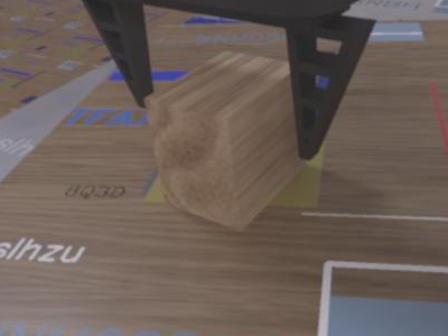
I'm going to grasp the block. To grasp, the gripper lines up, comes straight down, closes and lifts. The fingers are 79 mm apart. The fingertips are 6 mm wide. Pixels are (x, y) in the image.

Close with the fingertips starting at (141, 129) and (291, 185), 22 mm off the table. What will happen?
It's held firmly, and lifts cleanly.
